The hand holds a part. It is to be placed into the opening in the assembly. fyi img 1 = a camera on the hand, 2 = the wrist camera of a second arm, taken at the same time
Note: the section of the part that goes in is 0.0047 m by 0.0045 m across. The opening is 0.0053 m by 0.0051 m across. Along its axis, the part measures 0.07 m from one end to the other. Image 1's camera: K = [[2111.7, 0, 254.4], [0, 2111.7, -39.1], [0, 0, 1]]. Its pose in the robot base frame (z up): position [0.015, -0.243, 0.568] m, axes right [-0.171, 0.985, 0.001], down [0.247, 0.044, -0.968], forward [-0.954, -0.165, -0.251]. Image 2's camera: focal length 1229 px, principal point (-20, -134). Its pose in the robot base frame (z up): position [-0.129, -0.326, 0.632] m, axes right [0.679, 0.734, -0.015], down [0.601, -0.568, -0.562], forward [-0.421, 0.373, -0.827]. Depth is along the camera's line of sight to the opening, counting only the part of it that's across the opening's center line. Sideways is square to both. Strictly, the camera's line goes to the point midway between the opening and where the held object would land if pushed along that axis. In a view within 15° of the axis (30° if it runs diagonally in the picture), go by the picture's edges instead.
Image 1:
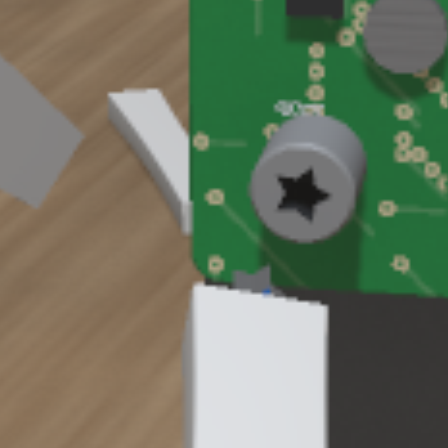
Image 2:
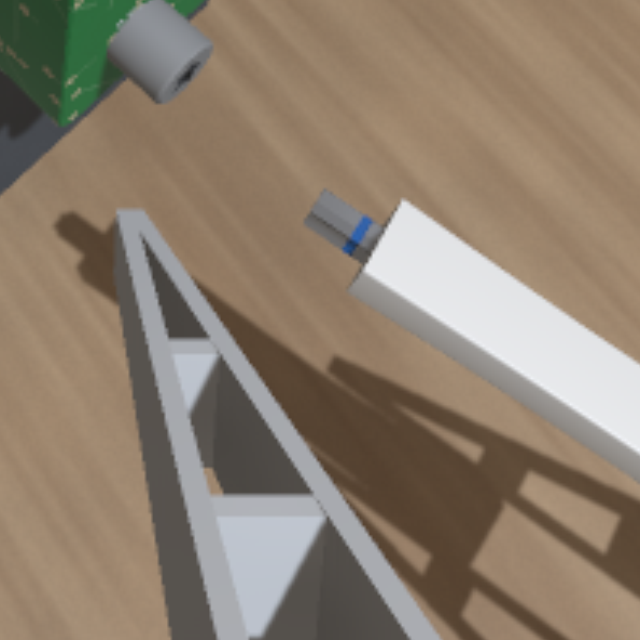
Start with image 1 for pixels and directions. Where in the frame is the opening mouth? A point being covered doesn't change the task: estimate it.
(301, 194)
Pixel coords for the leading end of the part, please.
(254, 289)
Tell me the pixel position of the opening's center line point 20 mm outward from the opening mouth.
(264, 283)
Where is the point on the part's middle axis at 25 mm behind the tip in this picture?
(254, 439)
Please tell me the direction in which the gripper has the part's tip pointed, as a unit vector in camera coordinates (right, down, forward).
[0.00, -0.26, 0.97]
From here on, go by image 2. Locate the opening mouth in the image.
(187, 75)
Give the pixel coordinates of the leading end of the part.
(314, 204)
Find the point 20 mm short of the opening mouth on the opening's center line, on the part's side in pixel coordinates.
(326, 200)
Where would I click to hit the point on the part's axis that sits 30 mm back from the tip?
(580, 383)
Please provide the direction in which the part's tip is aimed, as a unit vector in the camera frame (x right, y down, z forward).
[-0.79, -0.50, 0.34]
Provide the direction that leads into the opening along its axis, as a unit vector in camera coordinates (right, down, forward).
[-0.68, -0.60, 0.42]
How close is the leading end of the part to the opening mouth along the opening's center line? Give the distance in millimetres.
19.4 mm
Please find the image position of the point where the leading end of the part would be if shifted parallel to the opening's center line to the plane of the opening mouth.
(181, 83)
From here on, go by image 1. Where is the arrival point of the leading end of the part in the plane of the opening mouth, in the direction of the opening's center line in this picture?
(292, 202)
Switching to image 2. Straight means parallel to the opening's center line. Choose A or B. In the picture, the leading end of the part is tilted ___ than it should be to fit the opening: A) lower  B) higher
A
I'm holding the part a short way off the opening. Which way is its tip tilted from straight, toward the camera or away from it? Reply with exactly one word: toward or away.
toward
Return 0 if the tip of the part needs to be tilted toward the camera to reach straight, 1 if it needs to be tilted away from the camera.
1
